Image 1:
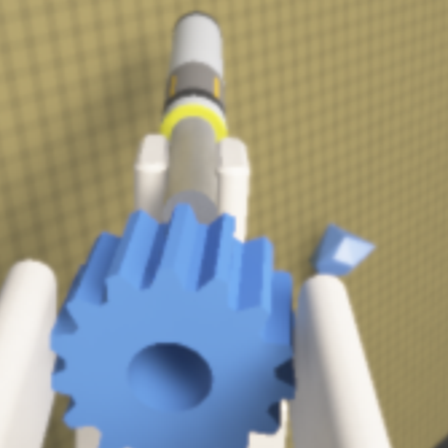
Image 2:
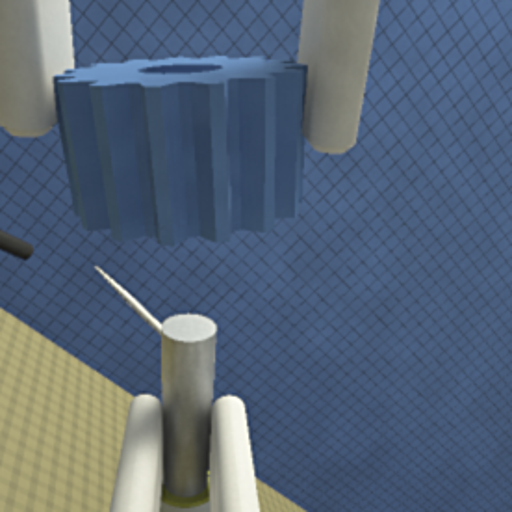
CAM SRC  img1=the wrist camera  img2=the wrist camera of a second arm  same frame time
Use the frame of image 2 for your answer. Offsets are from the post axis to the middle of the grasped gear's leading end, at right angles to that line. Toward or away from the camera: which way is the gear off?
Toward the camera
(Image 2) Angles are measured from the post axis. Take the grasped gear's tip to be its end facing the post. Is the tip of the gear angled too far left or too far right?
Too far right
